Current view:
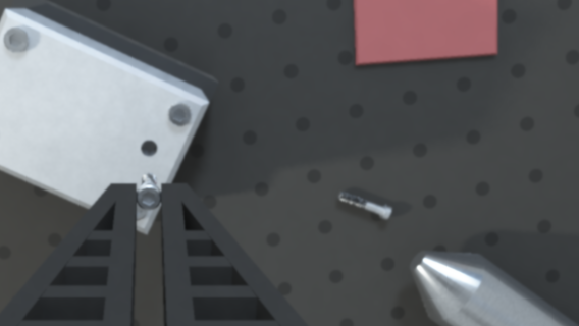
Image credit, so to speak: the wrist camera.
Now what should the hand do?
It's lined up and straight, so guide it straight in.
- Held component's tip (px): (149, 180)
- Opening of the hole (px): (149, 148)
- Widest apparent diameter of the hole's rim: 17 px
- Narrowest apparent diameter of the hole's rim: 16 px
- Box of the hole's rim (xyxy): [140, 139, 157, 156]
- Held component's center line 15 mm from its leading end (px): (148, 196)
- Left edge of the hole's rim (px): (140, 148)
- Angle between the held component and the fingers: 9 degrees
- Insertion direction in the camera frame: [0.00, -0.21, 0.98]
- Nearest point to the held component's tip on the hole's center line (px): (149, 180)
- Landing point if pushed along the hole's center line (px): (149, 147)
